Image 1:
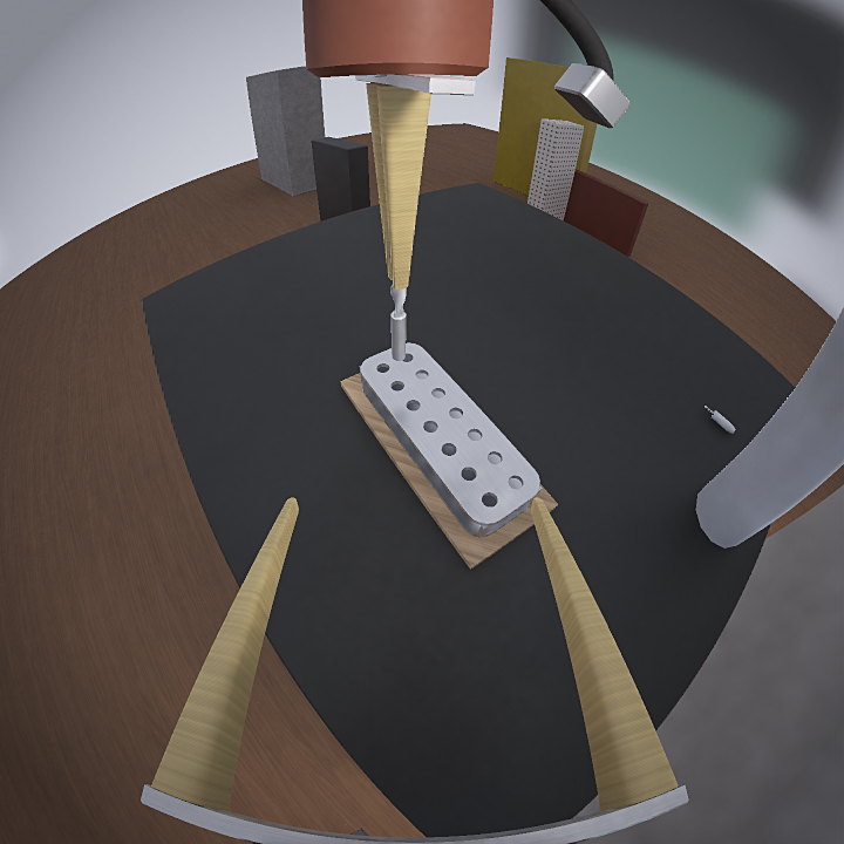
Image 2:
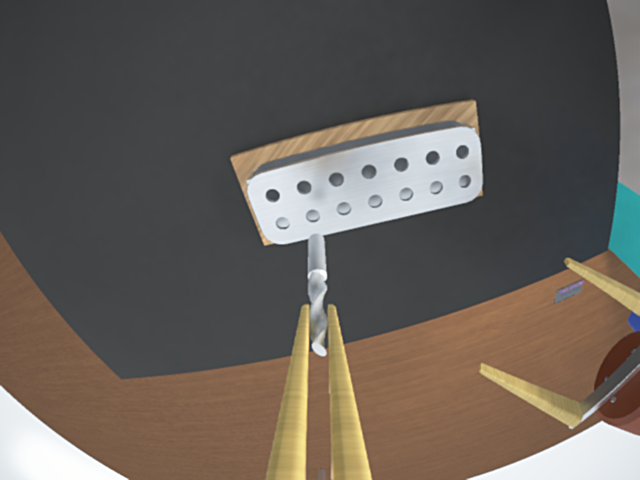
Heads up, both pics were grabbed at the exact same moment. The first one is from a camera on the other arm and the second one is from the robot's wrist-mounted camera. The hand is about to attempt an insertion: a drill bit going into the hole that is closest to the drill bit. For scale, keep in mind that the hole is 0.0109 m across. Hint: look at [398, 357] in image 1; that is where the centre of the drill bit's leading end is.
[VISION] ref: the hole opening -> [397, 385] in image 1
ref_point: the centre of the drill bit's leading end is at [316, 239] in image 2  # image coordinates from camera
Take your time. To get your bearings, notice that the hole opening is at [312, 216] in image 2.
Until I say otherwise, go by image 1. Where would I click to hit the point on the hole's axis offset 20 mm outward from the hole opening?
[397, 368]
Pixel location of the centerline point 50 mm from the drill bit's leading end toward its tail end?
[398, 301]
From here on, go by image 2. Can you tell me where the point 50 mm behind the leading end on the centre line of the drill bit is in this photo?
[317, 289]
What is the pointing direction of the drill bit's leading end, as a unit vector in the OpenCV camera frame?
[-0.02, -0.51, 0.86]
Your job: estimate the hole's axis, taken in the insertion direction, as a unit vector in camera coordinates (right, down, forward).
[0.00, -0.51, 0.86]
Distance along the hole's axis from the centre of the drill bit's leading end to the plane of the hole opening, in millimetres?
34 mm
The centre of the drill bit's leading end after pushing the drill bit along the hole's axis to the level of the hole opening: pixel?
[316, 215]
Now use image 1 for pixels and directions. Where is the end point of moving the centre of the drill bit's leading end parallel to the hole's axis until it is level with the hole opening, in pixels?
[399, 388]
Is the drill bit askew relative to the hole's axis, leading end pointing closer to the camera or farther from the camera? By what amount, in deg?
Farther, 1 degree
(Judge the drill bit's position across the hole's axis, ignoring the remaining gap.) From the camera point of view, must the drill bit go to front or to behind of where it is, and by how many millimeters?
To behind, 2 mm
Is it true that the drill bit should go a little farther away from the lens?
Yes
